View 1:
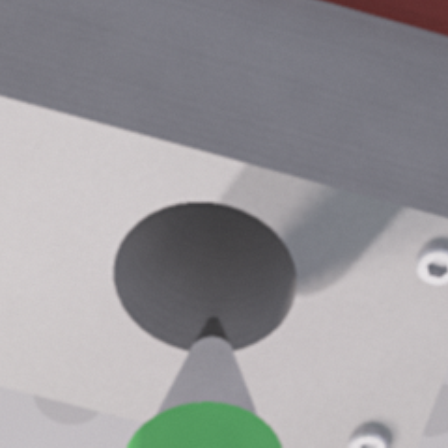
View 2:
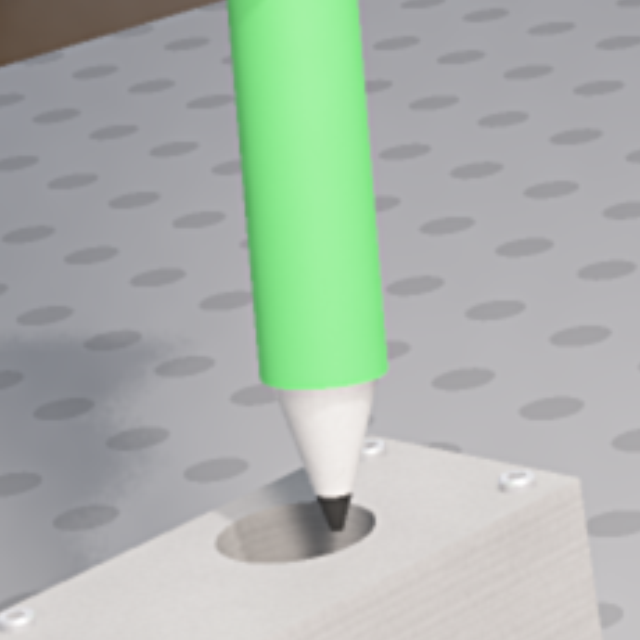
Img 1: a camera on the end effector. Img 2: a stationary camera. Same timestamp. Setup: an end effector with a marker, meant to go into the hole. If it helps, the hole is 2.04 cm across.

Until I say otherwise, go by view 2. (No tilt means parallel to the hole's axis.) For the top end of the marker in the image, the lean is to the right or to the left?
right

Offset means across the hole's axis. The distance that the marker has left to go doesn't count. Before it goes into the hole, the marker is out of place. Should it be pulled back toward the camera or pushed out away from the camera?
Pushed out

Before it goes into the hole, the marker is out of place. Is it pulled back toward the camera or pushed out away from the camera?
Pulled back

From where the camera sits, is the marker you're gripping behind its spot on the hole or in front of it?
In front

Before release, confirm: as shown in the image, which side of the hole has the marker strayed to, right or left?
Right

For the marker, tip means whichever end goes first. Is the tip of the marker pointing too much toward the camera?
Yes

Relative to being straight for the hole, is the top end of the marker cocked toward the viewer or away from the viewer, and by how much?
Away from the viewer, 4.9°

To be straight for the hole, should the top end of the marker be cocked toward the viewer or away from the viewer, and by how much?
Toward the viewer, 4.9°
